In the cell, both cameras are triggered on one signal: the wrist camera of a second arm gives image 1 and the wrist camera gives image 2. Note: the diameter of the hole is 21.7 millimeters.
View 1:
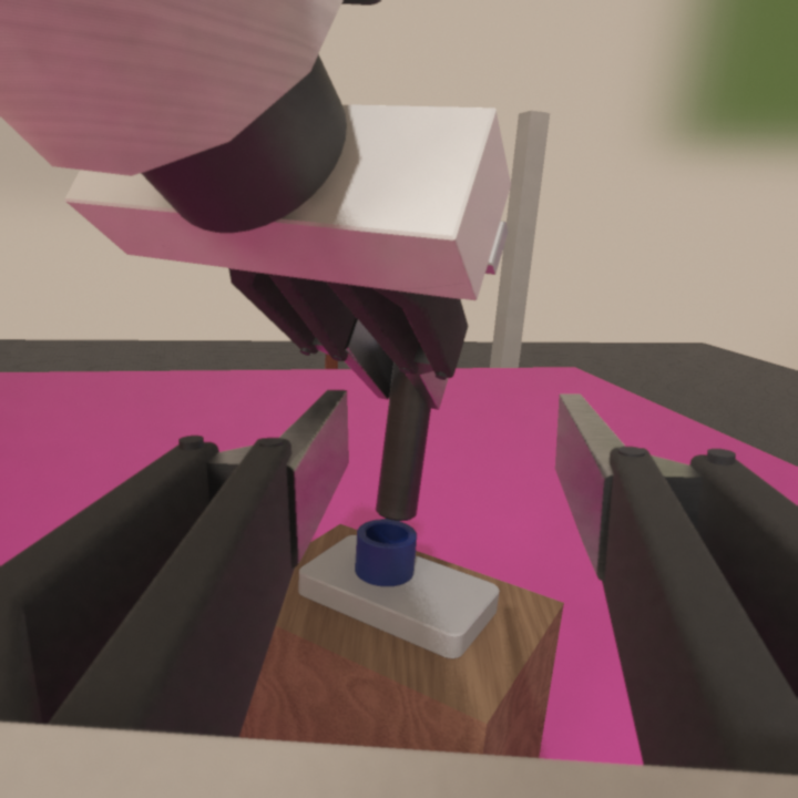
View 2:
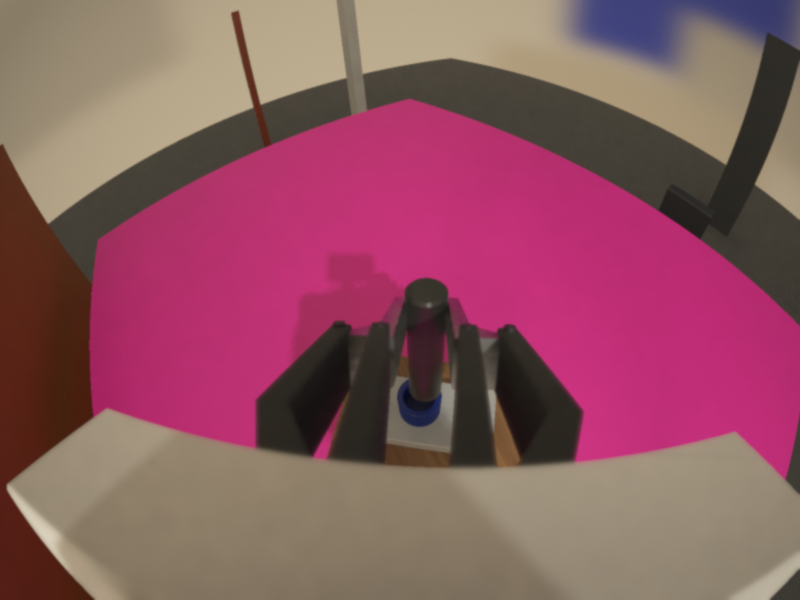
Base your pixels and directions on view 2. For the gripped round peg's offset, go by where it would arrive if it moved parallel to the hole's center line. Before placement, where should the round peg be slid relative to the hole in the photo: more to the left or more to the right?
It should be slid more to the left.
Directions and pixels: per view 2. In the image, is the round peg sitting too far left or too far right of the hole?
Right
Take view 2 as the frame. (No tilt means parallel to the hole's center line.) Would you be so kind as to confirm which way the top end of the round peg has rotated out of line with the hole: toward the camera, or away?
Away
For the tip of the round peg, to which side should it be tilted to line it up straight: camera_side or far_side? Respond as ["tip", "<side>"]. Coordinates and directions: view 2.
["tip", "far_side"]
